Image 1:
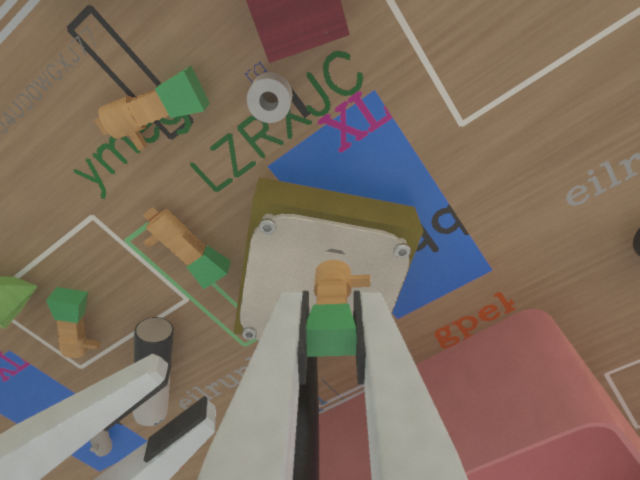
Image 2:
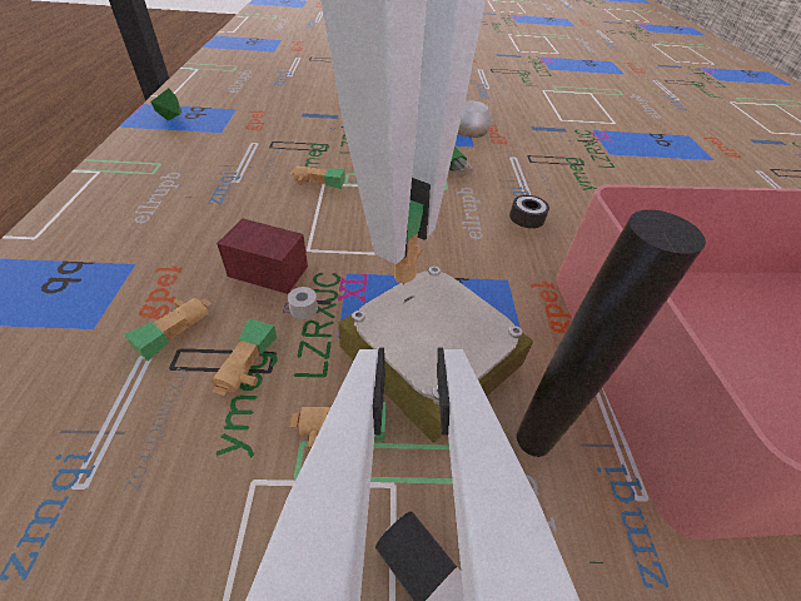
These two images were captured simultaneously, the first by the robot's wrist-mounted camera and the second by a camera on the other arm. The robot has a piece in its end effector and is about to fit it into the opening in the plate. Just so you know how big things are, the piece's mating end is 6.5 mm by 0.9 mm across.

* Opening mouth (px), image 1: (336,251)
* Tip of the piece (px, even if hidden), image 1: (333,264)
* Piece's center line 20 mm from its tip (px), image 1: (332,296)
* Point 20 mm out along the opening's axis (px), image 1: (337,282)
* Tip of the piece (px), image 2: (405,281)
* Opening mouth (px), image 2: (408,298)
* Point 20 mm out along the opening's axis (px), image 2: (411,270)
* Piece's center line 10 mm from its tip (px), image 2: (405,266)
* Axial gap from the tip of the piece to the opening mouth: 12.0 mm
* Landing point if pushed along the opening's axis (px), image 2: (404,298)
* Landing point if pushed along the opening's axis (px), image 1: (332,246)
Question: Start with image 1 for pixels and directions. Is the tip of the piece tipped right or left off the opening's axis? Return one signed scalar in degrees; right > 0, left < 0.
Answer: 2
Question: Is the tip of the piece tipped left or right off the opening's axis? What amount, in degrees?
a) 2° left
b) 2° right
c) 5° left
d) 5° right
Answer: b
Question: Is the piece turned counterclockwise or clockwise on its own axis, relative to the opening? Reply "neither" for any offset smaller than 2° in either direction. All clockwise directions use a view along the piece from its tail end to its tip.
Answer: Counterclockwise
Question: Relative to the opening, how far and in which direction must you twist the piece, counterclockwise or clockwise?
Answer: Twist it 16° clockwise.
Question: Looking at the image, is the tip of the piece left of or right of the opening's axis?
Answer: Left
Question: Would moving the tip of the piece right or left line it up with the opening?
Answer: Right
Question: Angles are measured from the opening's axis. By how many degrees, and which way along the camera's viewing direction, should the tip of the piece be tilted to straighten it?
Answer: 3° toward the camera
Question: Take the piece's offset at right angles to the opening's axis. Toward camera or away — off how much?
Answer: 2.2 mm toward the camera.
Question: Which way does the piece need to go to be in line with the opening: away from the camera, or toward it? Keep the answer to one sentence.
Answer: It needs to go away from the camera.
